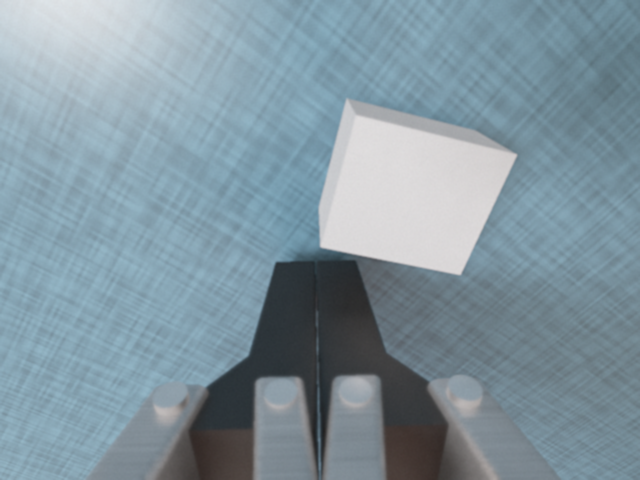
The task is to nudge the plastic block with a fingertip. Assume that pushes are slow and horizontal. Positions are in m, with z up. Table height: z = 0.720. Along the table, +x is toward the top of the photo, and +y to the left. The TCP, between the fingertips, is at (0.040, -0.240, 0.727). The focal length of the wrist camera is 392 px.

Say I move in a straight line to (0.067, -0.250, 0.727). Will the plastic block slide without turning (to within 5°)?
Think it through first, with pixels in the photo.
The push goes from (316, 297) to (361, 195).
In the photo, it goes mostly up.
The center of mass is at (402, 185). Projected to the push's height, it's at (399, 180).
The push's line passes left of the center of mass.
Pushing up, left of the center of mass, turns it clockwise.
Answer: No.
